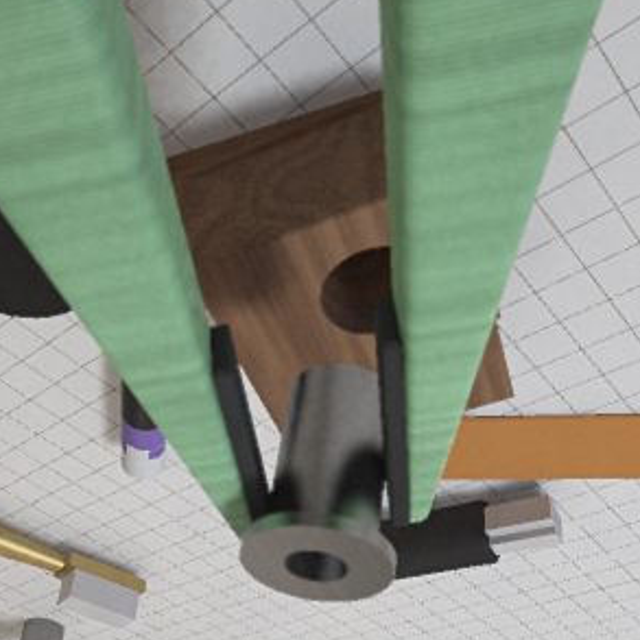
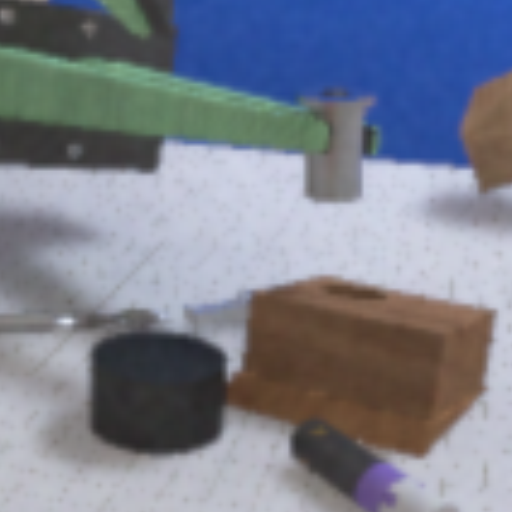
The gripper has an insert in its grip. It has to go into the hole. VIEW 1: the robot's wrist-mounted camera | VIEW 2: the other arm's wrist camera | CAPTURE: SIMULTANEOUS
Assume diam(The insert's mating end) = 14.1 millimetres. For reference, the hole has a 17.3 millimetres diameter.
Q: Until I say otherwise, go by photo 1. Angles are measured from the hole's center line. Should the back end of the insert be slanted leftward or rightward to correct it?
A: It should be slanted rightward.

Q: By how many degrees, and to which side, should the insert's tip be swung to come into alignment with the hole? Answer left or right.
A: 13 degrees, left

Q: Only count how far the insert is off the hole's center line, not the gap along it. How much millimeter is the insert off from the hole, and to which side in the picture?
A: 7 mm to the left

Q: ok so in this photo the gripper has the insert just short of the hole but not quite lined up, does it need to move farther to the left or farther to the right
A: farther to the right

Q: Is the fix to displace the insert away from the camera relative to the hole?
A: Yes

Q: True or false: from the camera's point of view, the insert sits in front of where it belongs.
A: True

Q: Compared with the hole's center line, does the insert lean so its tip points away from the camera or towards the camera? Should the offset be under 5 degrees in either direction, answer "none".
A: none

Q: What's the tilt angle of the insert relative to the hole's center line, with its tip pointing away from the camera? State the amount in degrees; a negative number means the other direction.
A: -1
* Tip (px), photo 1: (341, 398)
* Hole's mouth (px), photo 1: (377, 292)
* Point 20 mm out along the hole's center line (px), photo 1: (395, 390)
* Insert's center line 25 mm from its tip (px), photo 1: (316, 559)
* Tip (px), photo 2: (333, 195)
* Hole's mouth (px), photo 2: (353, 292)
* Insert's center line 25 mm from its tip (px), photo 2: (335, 97)
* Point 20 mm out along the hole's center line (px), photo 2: (364, 215)
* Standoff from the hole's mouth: 24 mm
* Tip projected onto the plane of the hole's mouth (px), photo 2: (319, 290)
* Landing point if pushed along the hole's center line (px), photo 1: (323, 276)

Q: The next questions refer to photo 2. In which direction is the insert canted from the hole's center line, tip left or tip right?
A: Right

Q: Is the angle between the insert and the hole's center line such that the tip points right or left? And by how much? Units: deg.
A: Right, 6 degrees

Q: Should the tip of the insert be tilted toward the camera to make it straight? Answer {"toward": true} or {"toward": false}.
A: {"toward": true}
